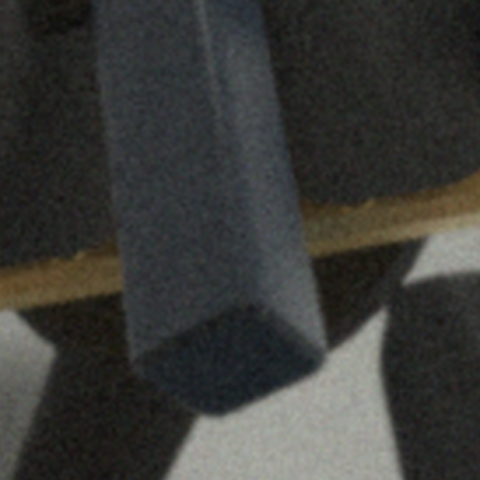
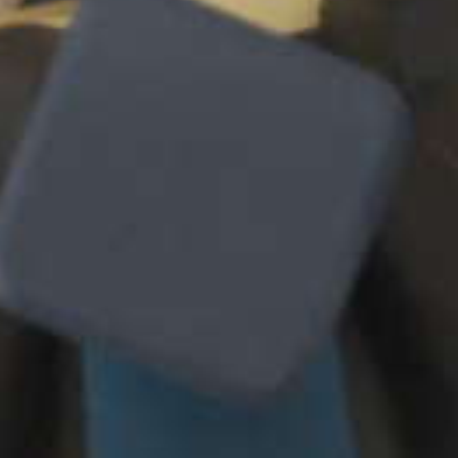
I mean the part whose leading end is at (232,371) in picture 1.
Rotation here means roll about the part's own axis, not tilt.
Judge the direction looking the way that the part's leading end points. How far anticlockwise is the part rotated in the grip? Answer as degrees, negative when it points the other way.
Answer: -29

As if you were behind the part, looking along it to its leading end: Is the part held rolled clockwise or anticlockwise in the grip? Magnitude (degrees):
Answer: clockwise, 29°

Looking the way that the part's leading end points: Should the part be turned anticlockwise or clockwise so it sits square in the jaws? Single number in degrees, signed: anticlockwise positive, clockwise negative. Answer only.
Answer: 29

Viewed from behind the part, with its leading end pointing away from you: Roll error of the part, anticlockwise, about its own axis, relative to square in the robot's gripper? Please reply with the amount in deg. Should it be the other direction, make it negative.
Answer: -29
